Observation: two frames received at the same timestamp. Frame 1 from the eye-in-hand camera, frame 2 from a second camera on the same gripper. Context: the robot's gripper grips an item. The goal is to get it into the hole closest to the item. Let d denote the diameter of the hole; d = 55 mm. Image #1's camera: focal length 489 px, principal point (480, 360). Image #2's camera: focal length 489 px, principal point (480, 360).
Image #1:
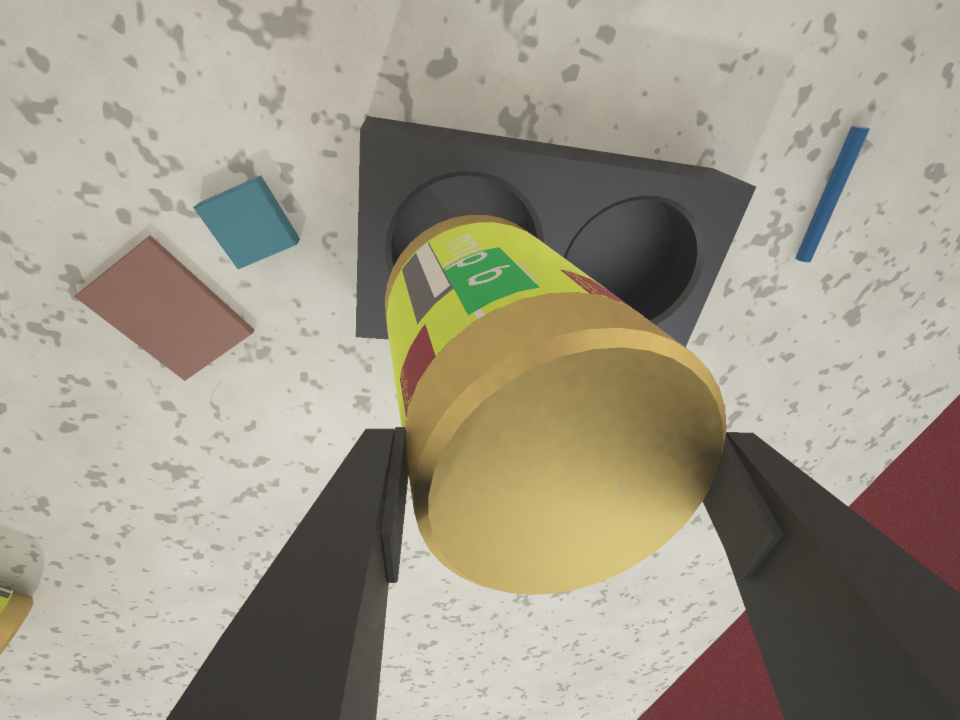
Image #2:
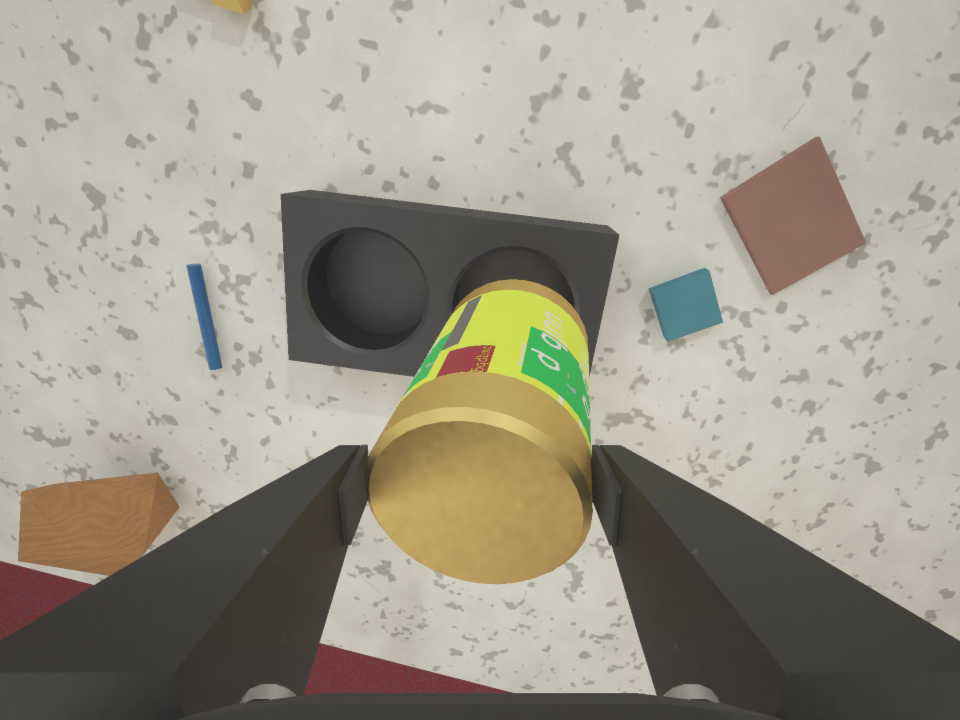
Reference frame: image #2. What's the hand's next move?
Tilt the item's rear end 5.3° to the right and 6.2° toward the viewer, pivoting on its leading end. Shift the item 2 mm to the left. Then slide it straight in.
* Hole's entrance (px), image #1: (466, 254)
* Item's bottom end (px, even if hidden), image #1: (472, 301)
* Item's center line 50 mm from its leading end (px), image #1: (520, 383)
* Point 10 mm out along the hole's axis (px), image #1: (468, 264)
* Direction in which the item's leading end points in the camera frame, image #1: [-0.22, -0.45, 0.87]
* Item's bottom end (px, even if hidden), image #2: (515, 345)
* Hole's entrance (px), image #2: (512, 313)
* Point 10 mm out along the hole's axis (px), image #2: (511, 320)
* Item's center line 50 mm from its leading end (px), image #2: (495, 424)
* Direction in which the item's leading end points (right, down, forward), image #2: [0.18, -0.47, 0.87]
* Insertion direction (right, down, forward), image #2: [0.08, -0.38, 0.92]
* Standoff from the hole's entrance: 40 mm
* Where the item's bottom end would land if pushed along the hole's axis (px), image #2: (517, 313)
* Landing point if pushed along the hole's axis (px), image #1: (460, 253)
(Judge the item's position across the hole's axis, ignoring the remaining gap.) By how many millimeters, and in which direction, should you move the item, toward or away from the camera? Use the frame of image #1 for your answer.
1 mm away from the camera
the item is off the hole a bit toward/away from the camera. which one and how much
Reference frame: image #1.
toward, 1 mm
